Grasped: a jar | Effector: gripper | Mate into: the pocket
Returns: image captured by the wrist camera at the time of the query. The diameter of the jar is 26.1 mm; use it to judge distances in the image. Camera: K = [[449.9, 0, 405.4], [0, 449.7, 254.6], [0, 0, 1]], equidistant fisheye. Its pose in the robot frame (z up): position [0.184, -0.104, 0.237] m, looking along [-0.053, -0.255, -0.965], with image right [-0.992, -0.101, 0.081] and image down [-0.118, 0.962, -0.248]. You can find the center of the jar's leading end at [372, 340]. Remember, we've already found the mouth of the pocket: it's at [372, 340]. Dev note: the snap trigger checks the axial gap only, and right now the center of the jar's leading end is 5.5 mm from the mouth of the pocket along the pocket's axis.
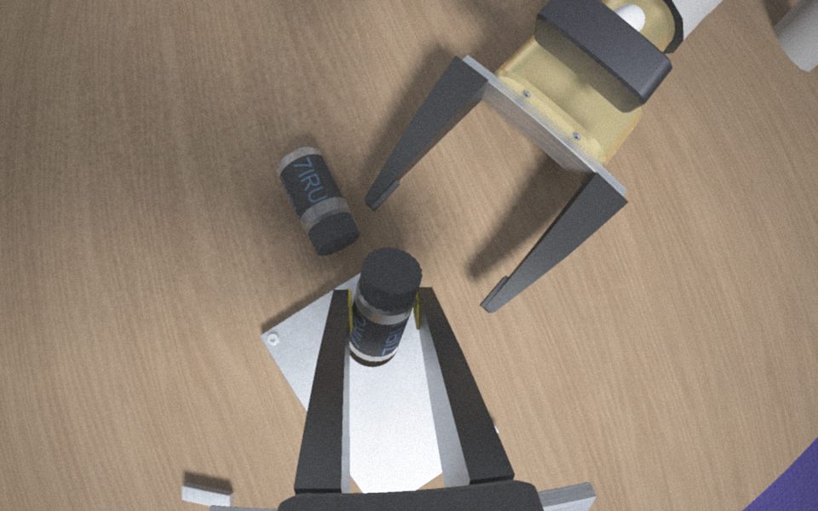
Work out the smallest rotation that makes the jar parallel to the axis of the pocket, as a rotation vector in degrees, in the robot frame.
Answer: [-29, 5, 0]
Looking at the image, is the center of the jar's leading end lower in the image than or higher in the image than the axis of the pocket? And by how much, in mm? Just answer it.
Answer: 0.2 mm lower
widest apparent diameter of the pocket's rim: 54 px
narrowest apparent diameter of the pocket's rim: 53 px
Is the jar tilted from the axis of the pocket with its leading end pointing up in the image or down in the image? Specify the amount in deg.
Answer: 28° down
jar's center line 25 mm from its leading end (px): [380, 311]
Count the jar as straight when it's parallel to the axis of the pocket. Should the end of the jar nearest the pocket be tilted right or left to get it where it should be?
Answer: right
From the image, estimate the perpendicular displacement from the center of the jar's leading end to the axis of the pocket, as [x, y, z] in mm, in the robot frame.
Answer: [0.1, -0.2, 0.0]
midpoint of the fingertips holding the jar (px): [382, 300]
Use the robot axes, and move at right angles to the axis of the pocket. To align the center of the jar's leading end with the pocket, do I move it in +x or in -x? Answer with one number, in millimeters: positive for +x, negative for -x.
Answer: 0.1
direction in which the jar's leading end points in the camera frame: [-0.21, 0.67, 0.72]
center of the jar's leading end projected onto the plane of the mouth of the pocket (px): [372, 341]
